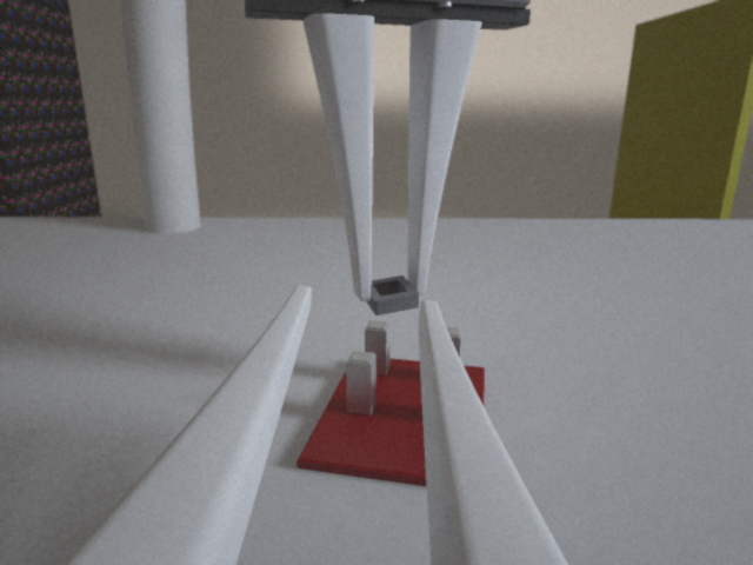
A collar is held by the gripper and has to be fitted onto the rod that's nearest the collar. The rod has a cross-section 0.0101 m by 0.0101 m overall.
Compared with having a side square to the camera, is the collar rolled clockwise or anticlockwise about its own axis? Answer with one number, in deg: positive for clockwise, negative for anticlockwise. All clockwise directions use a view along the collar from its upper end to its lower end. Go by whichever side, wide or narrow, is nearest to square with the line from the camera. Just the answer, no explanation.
-19.0
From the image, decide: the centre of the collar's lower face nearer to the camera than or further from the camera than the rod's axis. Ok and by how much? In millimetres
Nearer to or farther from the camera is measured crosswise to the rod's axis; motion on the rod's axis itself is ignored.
nearer, 3 mm
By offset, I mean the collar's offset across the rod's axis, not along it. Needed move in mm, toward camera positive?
-3 mm
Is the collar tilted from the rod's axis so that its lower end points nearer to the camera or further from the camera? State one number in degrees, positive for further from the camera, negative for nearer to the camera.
+7.5
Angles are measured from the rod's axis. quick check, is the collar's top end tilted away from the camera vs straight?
no
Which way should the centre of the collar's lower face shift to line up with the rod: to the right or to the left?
left
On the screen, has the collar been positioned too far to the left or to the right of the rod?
It has been positioned too far to the right.
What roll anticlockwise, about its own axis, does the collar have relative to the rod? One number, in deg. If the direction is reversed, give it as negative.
+29.9
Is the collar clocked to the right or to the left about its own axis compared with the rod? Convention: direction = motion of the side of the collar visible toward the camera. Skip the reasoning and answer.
right
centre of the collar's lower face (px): (390, 301)
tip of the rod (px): (377, 324)
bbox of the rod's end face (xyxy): [367, 320, 387, 328]
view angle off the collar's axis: 61.8°
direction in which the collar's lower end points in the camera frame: [0.04, 0.90, 0.42]
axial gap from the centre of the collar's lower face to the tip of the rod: 12 mm
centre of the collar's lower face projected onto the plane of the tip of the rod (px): (389, 327)
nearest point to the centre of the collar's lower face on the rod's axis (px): (377, 299)
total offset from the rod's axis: 6 mm
